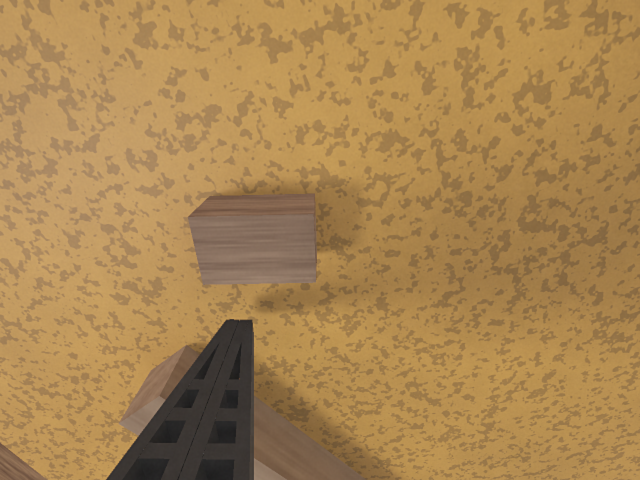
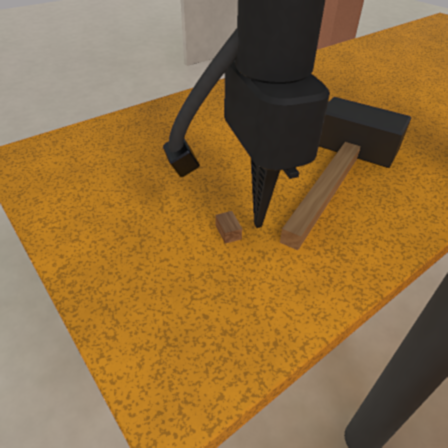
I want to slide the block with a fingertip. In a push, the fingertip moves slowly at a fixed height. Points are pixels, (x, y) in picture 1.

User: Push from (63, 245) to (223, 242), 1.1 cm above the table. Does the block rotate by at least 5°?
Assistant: No
